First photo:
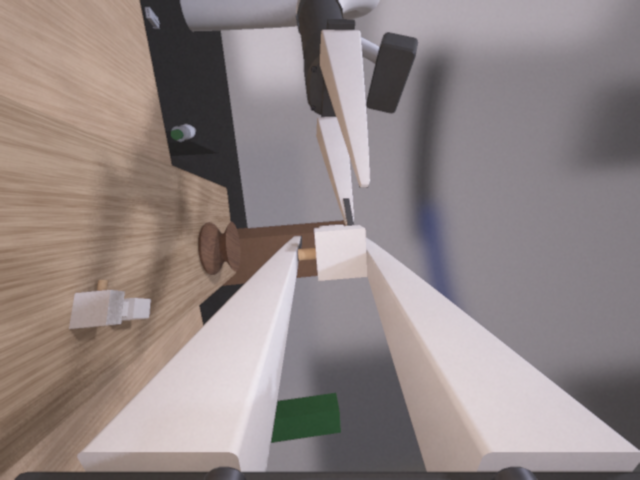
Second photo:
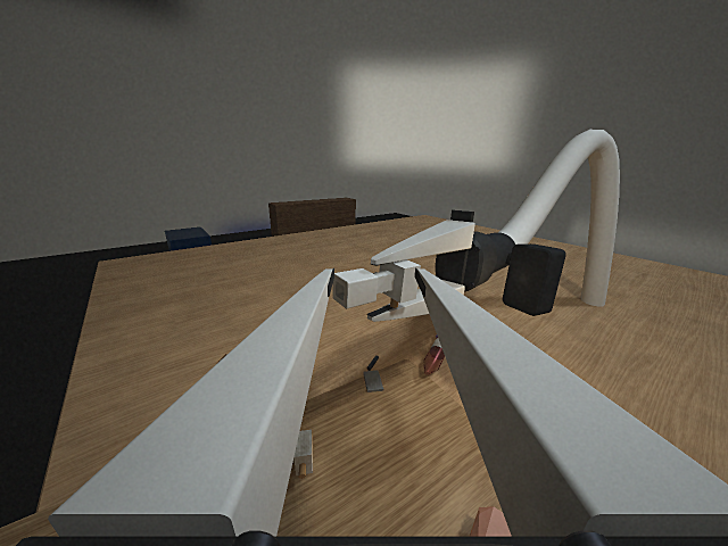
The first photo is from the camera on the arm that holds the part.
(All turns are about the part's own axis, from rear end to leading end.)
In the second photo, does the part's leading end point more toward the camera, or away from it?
Toward
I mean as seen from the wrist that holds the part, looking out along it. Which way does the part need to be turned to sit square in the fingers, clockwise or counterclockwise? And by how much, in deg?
4.2 degrees clockwise
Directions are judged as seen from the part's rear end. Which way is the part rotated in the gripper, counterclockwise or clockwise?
Counterclockwise
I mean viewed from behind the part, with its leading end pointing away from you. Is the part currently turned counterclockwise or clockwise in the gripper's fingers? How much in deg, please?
4.2 degrees counterclockwise
